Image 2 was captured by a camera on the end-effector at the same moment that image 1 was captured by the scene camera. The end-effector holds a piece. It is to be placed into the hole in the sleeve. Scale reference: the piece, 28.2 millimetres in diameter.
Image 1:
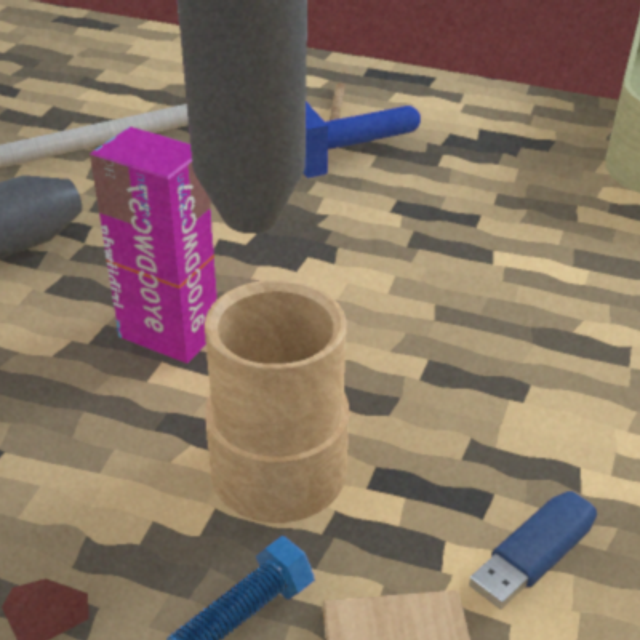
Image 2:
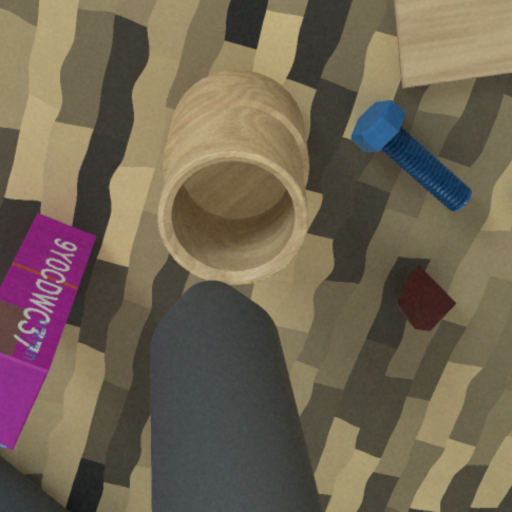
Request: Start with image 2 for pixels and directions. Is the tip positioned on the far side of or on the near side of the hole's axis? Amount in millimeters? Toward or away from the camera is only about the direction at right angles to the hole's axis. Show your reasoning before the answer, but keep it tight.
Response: Image 2: tip at [210, 307], hole at [233, 221]
Image 1: tip at [250, 215], hole at [275, 321]
Let g be the gap along the axis, d the offset away from image 2's camera, and s the offset to the right in image 2
s ≈ -4.1 mm
In image 2 it looks 20.5 mm out along the axis: 0.46 g + 0.89 d + 0.02 s = 20.5
In image 1 it looks 27.9 mm out along the axis: 0.78 g + 0.11 d - 0.62 s = 27.9
Solving: g = 31.5 mm, d = 6.8 mm
=> far side, 6.8 mm
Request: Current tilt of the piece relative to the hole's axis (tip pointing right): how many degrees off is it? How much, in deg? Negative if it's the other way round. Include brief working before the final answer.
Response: Tip at [210, 307]
50 mm back along its center line: [229, 453]
If it were straight, that would be at [196, 457]
The difference has a component of 31.8 px right
At about 5.48 px/mm, that's 31.8 / 5.48 = 5.8 mm
Its back end leans asin(5.8 / 50) = 7° that way, so its tip points left
=> -7
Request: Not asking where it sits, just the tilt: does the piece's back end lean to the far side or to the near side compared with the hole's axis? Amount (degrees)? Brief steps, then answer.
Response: If it were straight, the piece would be seen about 33° from end-on
It's seen about 32° from end-on
Its back end leans 33 - 32 = 1° to the near side, so its tip points to the far side
=> near side, 1°
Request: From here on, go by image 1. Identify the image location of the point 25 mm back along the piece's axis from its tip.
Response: [247, 135]
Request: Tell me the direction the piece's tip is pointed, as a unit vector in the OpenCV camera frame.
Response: [-0.04, 0.65, 0.76]
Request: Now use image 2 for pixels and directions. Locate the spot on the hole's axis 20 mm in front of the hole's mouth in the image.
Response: [230, 259]
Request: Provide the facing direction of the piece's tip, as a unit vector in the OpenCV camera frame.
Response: [-0.12, -0.42, 0.90]
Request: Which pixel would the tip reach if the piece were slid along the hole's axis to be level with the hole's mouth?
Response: [215, 242]
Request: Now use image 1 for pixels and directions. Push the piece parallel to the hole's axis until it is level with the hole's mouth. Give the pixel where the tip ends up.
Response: [254, 309]
